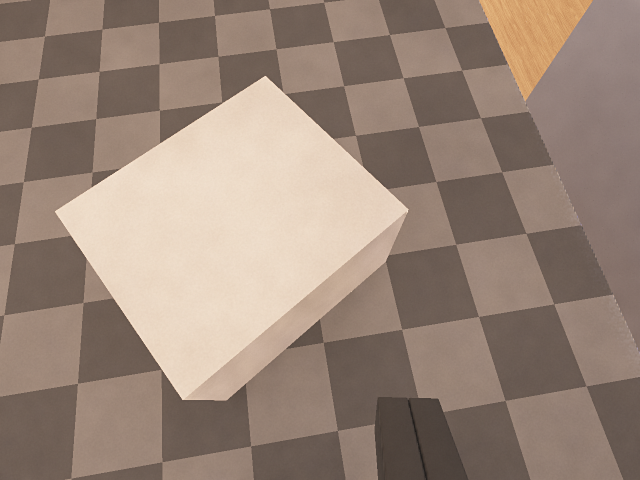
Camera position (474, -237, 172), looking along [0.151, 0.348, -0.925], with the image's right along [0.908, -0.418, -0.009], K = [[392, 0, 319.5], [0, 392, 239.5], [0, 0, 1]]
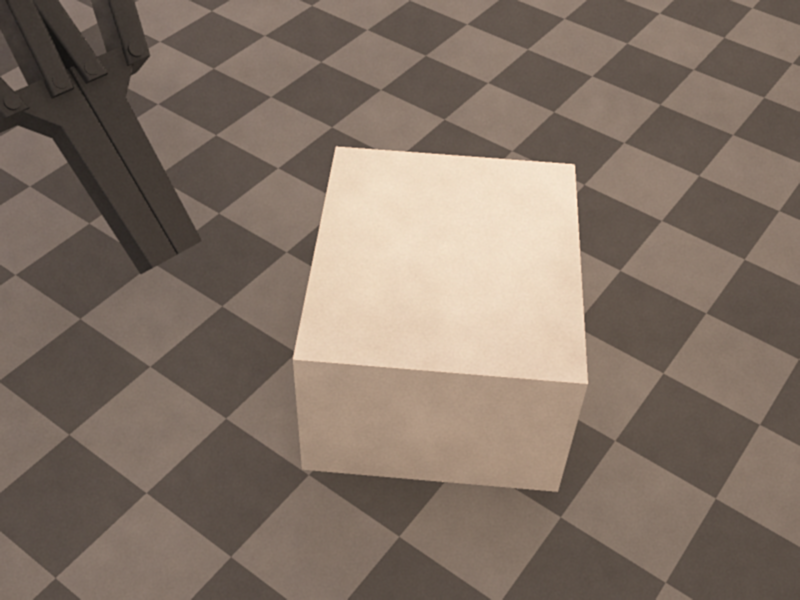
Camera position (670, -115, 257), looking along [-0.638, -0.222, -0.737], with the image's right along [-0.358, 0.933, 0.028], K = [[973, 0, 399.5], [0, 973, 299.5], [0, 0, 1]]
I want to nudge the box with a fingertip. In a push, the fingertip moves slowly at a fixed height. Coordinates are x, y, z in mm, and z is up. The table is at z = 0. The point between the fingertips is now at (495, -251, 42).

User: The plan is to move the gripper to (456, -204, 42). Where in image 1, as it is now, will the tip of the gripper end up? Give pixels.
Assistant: (233, 326)

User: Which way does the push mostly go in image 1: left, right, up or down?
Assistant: left

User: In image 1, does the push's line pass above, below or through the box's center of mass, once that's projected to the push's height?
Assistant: Below it

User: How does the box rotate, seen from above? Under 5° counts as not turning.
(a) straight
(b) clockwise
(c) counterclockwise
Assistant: b

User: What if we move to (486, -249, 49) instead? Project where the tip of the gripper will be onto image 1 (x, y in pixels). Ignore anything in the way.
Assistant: (381, 424)

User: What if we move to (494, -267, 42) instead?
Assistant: (430, 473)

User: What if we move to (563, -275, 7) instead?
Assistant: (572, 394)

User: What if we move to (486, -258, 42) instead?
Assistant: (392, 455)

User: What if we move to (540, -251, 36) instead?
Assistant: (521, 352)

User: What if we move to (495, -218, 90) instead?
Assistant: (374, 274)
